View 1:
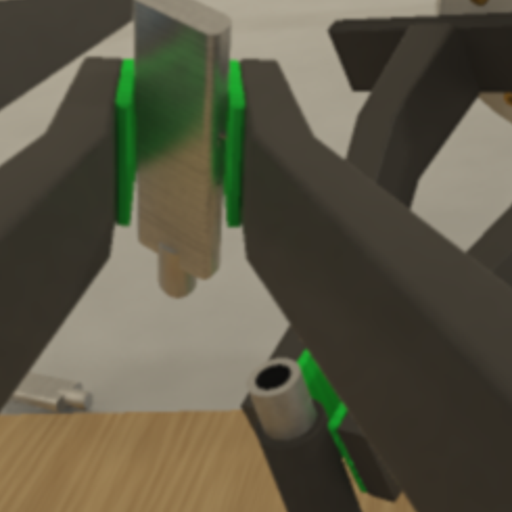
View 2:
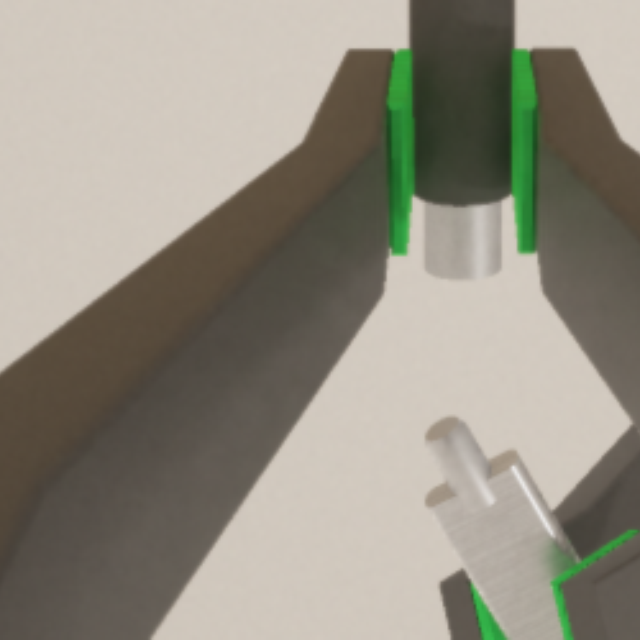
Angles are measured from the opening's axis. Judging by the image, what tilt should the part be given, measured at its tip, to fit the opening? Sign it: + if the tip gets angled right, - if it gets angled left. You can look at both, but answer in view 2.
28°
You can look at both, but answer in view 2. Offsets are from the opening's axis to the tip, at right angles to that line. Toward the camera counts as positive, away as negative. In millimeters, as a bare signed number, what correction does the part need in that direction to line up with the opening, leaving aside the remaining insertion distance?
9
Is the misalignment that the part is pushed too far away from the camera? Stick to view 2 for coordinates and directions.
Yes
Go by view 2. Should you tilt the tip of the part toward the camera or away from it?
away
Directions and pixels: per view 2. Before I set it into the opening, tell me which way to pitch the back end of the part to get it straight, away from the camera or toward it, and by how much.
Toward the camera by 4°
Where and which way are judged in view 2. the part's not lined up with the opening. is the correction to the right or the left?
to the right
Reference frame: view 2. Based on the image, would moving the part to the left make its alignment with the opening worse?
Yes
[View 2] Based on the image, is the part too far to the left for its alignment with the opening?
Yes
